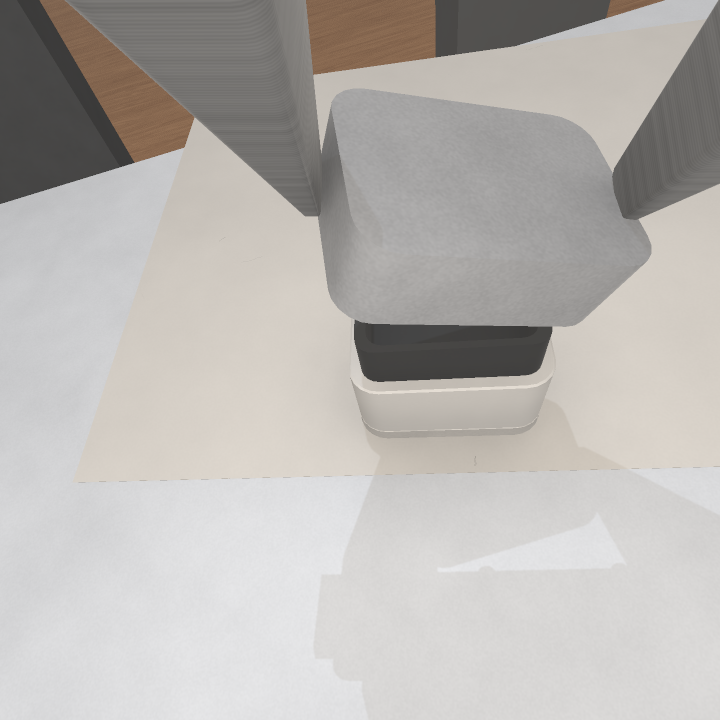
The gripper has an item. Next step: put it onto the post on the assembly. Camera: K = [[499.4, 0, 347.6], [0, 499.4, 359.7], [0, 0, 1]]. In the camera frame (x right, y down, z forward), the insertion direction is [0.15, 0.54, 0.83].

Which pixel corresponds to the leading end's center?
x=450, y=245
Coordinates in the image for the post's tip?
x=446, y=294
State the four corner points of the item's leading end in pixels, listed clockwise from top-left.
x=310, y=167, x=535, y=188, x=596, y=328, x=332, y=324
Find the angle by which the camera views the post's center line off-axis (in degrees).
40
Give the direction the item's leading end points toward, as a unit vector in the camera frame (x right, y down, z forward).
[-0.22, 0.50, 0.84]
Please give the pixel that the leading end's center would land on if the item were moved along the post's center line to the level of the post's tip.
x=447, y=331
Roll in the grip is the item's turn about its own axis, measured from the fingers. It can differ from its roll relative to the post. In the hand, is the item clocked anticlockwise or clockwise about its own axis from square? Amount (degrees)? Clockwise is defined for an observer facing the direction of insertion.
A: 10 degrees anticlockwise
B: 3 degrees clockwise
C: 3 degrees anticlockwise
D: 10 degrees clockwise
A
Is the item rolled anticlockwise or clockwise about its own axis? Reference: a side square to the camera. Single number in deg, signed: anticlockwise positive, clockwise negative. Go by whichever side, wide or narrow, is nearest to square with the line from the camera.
35
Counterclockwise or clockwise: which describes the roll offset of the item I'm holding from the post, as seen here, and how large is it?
Counterclockwise, 10°.
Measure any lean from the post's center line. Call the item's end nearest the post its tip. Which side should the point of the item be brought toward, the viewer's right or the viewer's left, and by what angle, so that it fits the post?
The viewer's right, 21°
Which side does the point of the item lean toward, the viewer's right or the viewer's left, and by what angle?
The viewer's left, 21°
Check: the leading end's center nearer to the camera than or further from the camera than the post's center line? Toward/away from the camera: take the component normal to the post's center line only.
Nearer
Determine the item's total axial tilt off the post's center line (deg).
22
